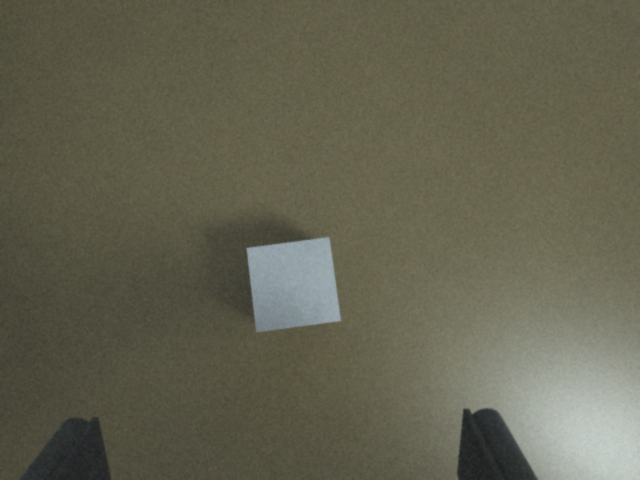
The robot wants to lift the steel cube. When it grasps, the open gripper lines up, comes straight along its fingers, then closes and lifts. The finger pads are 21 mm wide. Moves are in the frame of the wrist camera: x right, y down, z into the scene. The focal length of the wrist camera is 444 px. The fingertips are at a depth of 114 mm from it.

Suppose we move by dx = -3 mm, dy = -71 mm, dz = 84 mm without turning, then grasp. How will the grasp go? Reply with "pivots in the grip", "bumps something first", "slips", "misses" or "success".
misses

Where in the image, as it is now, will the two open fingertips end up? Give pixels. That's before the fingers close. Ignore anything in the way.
[189, 202] and [392, 198]
